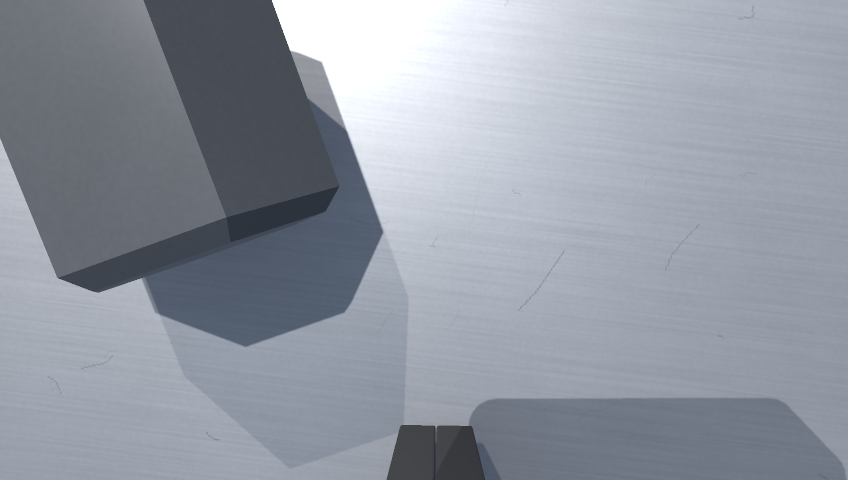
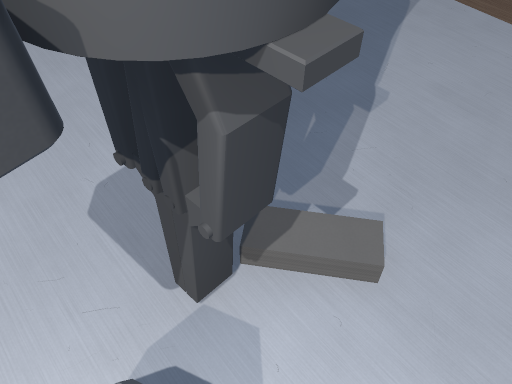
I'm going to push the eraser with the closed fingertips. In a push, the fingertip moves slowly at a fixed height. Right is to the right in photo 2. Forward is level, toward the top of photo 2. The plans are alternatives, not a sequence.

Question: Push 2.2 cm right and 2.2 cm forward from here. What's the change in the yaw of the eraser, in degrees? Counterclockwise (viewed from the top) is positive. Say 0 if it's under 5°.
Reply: -25

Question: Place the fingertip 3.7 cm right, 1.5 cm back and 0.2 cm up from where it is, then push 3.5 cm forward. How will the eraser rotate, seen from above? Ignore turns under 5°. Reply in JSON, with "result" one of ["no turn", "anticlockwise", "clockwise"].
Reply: {"result": "clockwise"}

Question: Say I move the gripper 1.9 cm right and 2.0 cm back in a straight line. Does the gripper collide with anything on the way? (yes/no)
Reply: no

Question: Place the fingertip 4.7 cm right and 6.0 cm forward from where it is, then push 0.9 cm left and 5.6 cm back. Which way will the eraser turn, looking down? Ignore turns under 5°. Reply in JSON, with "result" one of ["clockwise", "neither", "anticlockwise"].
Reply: {"result": "anticlockwise"}

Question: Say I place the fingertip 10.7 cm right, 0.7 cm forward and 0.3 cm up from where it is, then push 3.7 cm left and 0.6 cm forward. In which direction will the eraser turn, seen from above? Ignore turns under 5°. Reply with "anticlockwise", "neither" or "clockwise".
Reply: neither

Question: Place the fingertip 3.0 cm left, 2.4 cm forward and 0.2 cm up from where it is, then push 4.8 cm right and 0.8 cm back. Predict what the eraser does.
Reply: It slides along with almost no turn.

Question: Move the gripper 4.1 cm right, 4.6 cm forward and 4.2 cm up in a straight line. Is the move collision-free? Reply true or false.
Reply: false

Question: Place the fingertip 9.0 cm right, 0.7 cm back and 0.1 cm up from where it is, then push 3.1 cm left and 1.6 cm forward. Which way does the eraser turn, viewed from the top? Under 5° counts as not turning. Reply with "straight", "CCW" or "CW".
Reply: straight

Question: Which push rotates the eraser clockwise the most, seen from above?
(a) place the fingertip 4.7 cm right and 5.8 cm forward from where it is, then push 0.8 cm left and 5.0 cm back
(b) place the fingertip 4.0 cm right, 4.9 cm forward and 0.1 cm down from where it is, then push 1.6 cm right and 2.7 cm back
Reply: (b)

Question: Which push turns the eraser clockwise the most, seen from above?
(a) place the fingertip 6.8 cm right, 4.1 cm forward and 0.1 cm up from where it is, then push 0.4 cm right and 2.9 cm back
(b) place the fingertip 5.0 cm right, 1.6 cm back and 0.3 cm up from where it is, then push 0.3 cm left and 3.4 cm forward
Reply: (a)
